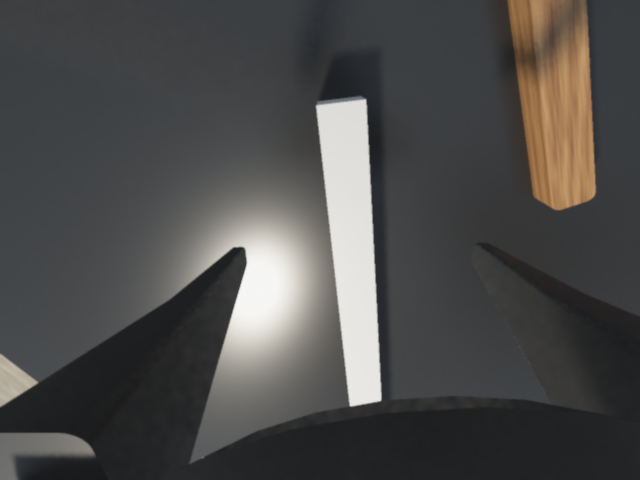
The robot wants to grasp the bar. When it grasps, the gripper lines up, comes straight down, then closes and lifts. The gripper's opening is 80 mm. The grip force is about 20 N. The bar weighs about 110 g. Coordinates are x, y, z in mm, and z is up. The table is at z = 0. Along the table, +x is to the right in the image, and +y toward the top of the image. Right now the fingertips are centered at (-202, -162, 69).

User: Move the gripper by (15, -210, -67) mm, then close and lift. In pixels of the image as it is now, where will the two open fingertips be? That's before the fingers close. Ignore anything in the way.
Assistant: (307, 440) and (406, 440)

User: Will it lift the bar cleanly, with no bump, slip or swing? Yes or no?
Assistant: Yes

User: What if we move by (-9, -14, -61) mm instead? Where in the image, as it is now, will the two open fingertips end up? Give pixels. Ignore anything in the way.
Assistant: (257, 222) and (406, 219)

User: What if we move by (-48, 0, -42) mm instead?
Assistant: (165, 211) and (334, 207)

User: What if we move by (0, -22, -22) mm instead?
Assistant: (262, 274) and (443, 272)

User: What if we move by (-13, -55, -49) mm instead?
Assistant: (251, 297) and (394, 296)

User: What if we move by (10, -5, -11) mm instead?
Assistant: (280, 253) and (486, 249)

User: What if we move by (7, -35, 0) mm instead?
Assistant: (271, 331) and (472, 329)

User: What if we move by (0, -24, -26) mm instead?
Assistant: (264, 272) and (439, 270)
